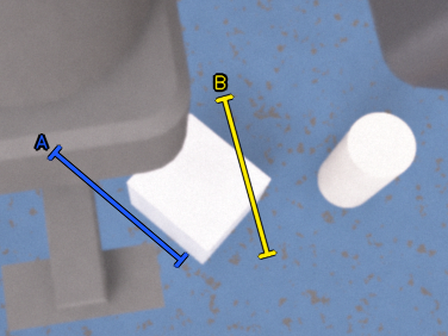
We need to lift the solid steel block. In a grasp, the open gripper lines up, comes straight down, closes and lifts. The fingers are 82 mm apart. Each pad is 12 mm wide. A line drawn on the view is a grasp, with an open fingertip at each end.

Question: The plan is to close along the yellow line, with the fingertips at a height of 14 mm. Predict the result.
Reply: It slips out as the fingers close.
